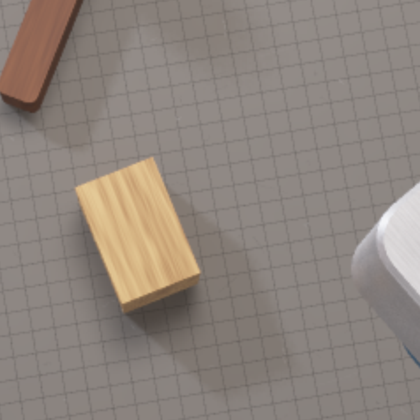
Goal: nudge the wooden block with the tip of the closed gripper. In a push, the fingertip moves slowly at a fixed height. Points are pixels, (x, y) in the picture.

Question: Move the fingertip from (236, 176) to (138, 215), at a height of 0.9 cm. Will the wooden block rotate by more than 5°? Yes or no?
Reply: Yes
